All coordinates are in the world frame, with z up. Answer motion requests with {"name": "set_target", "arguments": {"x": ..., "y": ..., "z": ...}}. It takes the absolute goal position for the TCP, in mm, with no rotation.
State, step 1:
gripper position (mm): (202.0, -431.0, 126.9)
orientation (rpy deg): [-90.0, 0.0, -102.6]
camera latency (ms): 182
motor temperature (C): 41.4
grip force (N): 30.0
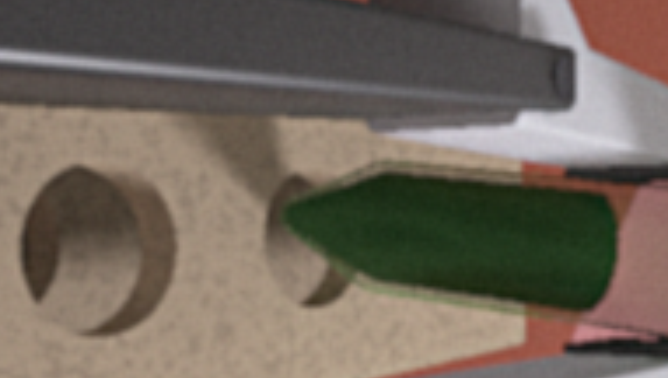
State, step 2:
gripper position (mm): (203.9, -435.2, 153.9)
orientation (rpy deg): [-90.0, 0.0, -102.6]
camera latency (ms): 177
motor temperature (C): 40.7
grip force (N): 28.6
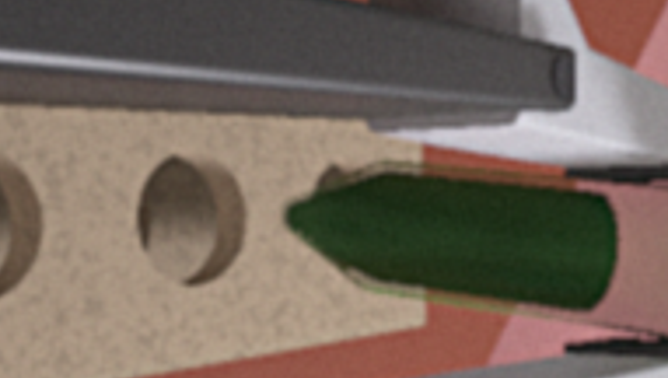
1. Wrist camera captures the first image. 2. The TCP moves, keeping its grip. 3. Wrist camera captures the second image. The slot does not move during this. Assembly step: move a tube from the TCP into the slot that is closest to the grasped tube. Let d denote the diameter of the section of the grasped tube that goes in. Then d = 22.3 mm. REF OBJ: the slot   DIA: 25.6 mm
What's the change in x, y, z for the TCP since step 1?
(1.9, -4.2, 27.0)
